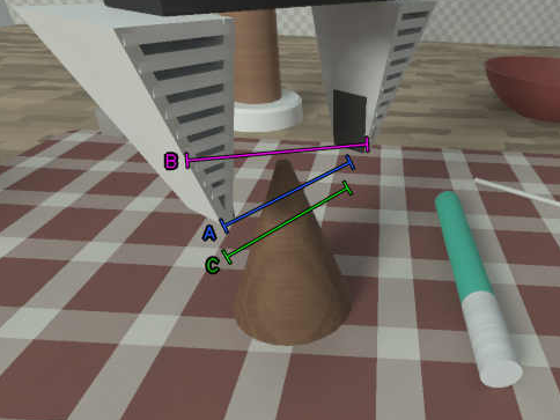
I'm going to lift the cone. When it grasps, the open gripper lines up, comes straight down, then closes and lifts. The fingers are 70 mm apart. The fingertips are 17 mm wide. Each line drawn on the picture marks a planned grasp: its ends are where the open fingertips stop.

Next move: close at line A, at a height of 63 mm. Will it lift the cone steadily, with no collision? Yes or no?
Yes
